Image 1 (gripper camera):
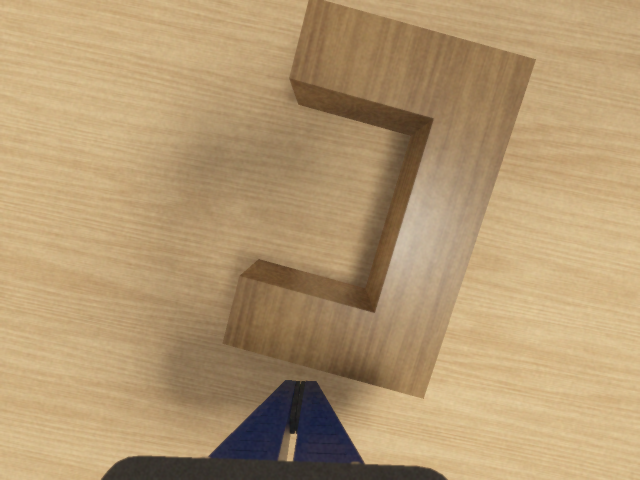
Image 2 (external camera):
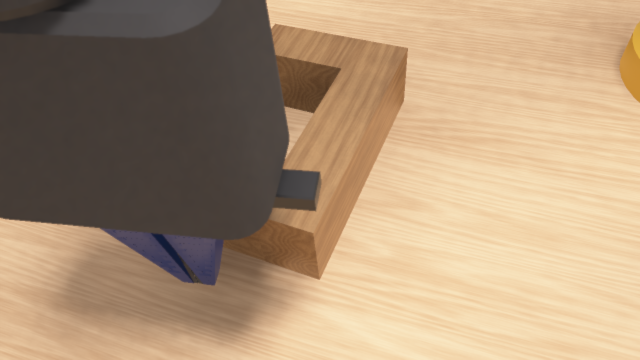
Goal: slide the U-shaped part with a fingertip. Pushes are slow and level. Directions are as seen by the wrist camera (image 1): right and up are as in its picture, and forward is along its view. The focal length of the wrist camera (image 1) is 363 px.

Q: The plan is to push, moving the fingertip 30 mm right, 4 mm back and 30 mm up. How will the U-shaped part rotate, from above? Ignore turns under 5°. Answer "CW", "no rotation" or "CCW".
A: CCW

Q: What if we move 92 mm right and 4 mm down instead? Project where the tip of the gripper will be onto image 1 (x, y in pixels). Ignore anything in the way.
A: (533, 398)

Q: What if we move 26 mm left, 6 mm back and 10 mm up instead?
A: (231, 368)

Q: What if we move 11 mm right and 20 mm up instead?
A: (328, 338)
